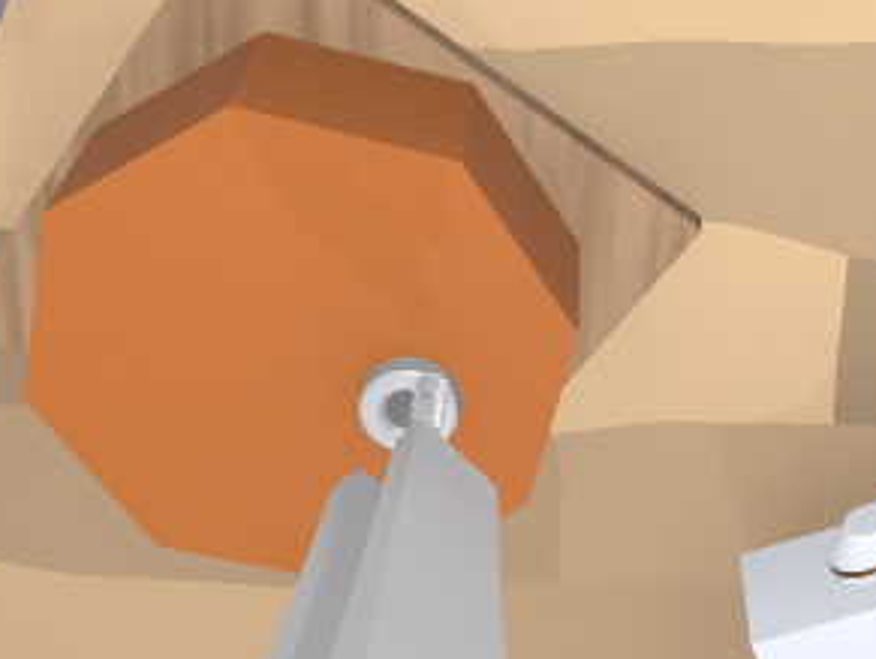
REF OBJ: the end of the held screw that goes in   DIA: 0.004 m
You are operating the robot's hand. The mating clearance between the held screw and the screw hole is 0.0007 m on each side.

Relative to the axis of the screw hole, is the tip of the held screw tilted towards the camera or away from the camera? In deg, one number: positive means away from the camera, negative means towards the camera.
-2
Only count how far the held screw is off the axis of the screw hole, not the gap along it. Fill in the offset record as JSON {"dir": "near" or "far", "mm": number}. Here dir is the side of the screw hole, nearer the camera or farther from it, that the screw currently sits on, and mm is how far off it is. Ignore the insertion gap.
{"dir": "near", "mm": 7}
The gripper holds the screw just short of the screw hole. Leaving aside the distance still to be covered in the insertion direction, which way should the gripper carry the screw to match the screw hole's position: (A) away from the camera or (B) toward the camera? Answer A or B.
A
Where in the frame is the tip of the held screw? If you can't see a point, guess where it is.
(432, 387)
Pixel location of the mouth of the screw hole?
(408, 414)
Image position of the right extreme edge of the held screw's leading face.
(451, 390)
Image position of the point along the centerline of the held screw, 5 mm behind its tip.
(427, 413)
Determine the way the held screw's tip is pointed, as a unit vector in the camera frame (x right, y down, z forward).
[-0.01, -0.55, 0.83]
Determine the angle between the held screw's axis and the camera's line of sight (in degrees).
34
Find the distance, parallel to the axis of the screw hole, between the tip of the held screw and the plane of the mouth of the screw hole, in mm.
5 mm
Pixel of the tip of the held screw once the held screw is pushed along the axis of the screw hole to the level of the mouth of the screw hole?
(436, 362)
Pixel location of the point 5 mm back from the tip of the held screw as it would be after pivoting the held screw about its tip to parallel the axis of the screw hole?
(429, 412)
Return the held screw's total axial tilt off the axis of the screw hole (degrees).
2
